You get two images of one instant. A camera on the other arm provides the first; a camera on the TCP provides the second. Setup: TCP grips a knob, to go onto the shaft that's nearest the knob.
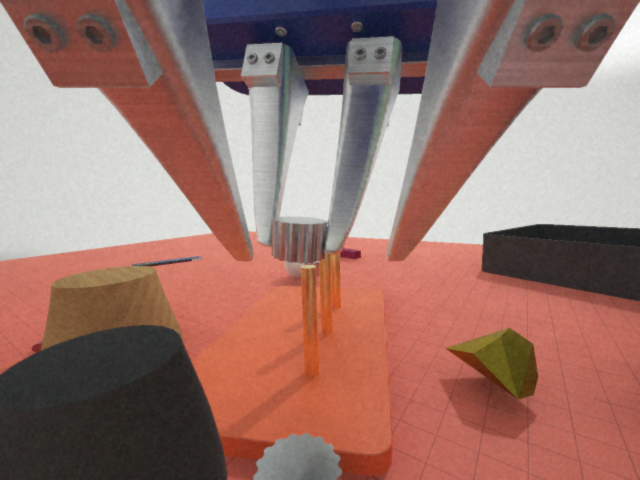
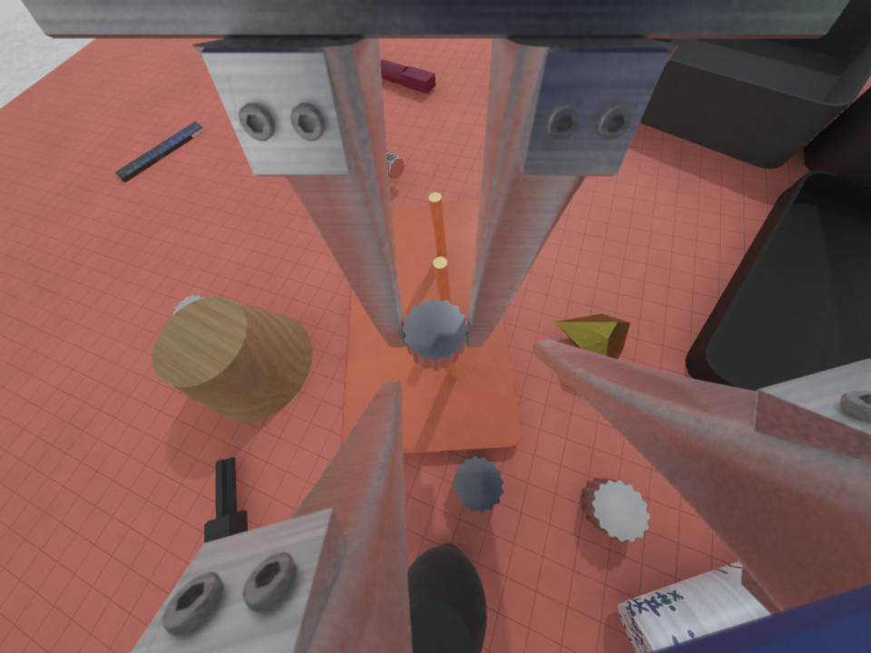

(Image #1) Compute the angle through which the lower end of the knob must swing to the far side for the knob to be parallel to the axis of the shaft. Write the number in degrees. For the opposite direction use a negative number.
-4
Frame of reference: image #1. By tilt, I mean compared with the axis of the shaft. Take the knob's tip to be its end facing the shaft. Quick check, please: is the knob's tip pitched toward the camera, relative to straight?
No
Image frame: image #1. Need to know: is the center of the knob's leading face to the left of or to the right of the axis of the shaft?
Left
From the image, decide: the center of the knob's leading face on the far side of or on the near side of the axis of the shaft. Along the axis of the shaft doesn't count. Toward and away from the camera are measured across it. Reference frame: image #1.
Far side
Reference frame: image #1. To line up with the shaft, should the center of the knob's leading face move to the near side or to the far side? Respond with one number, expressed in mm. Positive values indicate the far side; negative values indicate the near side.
-1.5
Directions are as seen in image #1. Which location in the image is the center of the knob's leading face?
(298, 255)
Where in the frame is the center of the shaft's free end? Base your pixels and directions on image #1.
(308, 266)
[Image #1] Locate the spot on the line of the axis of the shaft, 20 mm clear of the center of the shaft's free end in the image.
(306, 222)
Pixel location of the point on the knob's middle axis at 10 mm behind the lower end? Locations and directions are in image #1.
(299, 234)
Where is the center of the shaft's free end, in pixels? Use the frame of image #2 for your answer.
(446, 345)
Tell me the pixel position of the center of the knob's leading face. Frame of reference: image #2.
(435, 341)
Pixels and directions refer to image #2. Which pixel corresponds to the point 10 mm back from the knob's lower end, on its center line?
(435, 334)
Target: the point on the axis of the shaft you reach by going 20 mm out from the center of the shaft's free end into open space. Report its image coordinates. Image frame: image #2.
(443, 327)
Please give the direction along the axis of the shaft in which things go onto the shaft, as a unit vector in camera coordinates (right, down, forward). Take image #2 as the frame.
[0.10, 0.39, 0.92]
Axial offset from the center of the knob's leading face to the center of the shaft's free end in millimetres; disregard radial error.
4.9 mm
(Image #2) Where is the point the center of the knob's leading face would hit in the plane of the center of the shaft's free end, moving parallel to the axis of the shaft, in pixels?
(436, 345)
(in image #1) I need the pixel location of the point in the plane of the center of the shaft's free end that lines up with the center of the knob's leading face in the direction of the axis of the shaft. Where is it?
(299, 266)
